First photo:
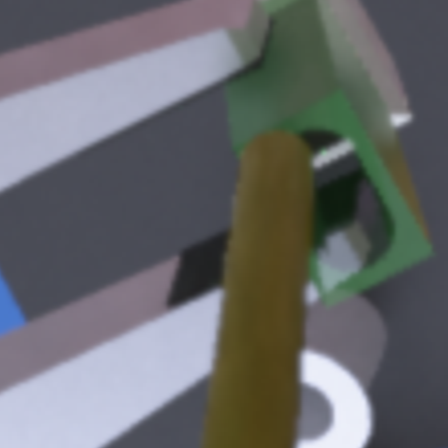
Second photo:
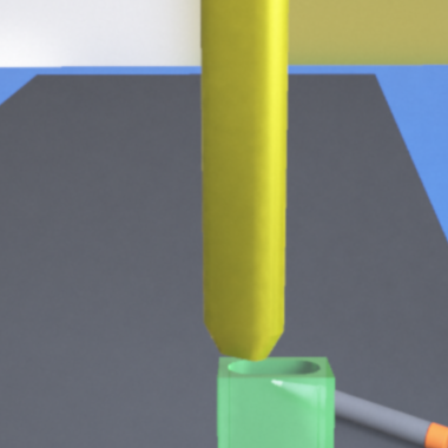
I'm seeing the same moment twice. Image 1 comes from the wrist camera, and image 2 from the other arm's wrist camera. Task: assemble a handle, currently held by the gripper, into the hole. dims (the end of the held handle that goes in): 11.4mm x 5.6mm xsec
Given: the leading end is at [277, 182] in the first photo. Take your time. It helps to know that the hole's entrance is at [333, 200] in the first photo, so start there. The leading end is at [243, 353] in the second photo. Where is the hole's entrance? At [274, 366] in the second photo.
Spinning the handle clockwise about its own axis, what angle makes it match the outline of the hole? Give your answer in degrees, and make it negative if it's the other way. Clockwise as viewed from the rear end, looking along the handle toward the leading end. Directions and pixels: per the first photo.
-31
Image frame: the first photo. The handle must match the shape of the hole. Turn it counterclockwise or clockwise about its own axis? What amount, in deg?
31° counterclockwise
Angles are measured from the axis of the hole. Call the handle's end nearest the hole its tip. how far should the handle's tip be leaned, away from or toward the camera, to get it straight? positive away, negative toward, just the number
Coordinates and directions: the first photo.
+2°
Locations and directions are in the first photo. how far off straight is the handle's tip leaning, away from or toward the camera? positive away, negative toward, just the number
-2°
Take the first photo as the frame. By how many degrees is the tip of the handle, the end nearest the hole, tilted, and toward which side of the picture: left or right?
5° to the right
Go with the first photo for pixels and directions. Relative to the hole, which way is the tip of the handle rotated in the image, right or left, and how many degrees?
Right, 5 degrees
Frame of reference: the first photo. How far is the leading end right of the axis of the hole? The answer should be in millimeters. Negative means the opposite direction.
-3.9
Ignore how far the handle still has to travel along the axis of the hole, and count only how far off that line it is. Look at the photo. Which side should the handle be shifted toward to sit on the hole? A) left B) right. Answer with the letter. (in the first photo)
B
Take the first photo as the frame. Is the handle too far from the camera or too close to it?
Too close to the camera, by 3.2 mm.
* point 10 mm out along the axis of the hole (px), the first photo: [343, 245]
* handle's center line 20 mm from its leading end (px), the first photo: [267, 288]
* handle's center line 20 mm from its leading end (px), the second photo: [243, 205]
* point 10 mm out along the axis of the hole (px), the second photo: [274, 295]
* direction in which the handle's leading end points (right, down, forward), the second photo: [0.00, 0.98, 0.22]
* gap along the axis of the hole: 2.6 mm
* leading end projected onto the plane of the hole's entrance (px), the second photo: [242, 372]
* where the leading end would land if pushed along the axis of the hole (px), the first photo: [275, 171]
